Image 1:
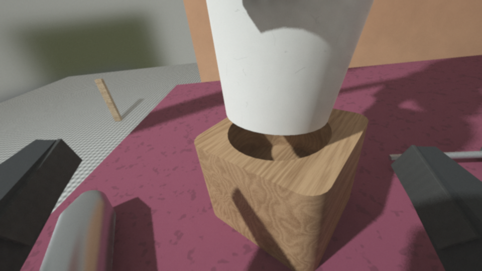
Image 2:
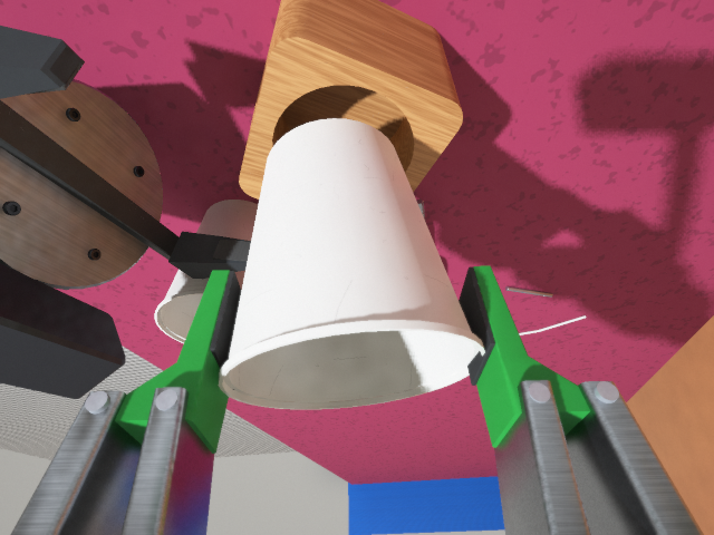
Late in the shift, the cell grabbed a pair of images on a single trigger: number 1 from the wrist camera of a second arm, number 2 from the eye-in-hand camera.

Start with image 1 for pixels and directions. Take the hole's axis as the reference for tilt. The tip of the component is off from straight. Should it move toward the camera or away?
away
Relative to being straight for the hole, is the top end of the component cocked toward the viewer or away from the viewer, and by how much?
Away from the viewer, 4°
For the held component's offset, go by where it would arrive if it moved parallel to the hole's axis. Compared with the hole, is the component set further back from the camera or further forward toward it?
Further forward
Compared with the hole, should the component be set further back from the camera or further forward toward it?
Further back
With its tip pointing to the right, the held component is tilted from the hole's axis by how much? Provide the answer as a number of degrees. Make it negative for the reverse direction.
-6
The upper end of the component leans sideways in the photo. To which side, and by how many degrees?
Right, 6°
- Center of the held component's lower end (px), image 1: [275, 111]
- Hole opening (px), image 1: [277, 128]
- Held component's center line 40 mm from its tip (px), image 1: [283, 20]
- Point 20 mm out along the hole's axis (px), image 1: [276, 94]
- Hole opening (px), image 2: [343, 151]
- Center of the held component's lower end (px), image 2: [333, 172]
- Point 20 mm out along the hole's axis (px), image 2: [343, 186]
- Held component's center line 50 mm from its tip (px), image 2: [345, 289]
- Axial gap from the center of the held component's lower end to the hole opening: 12.3 mm
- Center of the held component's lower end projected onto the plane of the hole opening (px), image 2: [333, 151]
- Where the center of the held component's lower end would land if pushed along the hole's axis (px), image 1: [276, 132]
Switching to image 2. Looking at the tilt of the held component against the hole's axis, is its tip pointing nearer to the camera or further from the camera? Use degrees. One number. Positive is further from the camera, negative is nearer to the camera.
-5
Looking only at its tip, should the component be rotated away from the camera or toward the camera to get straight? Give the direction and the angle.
Away from the camera, 5°
